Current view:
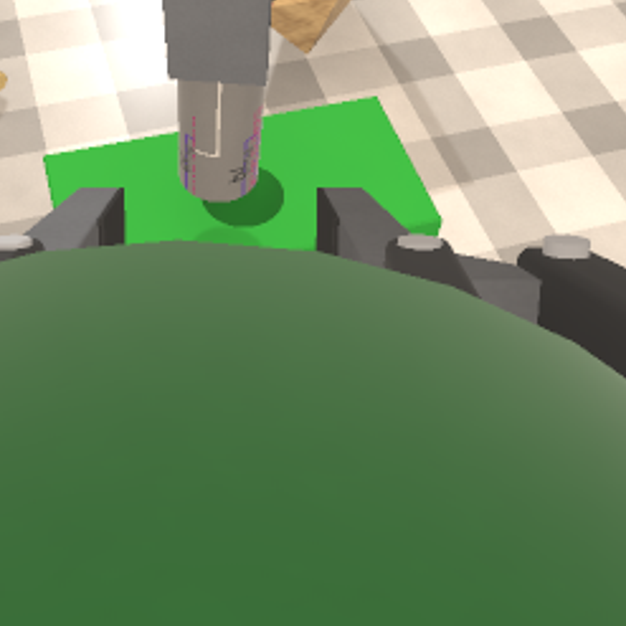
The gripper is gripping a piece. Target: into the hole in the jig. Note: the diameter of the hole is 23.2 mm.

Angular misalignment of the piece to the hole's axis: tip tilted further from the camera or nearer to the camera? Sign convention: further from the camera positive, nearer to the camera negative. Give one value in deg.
-1
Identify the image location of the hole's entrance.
(242, 194)
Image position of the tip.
(218, 173)
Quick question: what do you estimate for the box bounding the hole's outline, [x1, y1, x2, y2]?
[201, 164, 284, 227]
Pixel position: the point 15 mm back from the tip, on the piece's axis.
(219, 132)
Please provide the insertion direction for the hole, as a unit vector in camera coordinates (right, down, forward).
[-0.01, 0.61, 0.79]
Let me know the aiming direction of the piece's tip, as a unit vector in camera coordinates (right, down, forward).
[-0.03, 0.63, 0.78]
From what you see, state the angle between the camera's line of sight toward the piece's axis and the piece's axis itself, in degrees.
43 degrees
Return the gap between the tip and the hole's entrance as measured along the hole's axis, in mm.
11.8 mm
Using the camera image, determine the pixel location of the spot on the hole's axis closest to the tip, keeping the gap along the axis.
(244, 165)
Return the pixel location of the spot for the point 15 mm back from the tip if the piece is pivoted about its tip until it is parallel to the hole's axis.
(218, 133)
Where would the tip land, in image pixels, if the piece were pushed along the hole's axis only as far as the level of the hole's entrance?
(217, 202)
